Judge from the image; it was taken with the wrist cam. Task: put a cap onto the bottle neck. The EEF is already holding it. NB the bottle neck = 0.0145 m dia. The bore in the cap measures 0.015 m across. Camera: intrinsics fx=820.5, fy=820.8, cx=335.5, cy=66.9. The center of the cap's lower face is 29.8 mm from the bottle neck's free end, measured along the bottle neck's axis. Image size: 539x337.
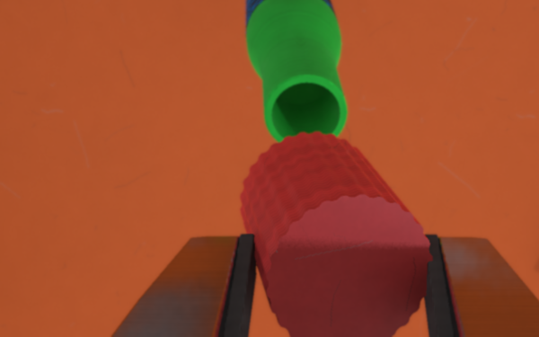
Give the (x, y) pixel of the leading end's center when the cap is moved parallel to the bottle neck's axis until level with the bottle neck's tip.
(296, 110)

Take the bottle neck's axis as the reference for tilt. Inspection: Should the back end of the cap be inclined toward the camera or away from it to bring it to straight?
The back end should be inclined 6.7° away from the camera.

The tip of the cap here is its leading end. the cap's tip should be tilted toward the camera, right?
yes

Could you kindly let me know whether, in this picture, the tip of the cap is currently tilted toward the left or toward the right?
The tip is tilted toward the left.

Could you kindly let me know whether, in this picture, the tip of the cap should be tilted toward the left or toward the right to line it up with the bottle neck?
The tip should be tilted toward the right.

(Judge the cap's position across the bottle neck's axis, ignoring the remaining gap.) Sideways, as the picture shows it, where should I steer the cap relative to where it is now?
Further right

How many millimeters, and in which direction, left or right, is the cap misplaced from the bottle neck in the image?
1.5 mm, left

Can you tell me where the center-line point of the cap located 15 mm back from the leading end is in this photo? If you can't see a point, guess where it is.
(334, 244)

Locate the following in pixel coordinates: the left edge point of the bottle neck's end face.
(264, 120)

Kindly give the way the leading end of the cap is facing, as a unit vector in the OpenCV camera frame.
[-0.24, -0.23, 0.95]

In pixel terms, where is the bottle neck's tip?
(306, 114)

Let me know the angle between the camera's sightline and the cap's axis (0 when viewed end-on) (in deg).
25.1 deg

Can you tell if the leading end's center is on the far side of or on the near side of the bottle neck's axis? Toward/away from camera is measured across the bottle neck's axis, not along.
near side

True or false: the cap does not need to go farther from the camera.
False
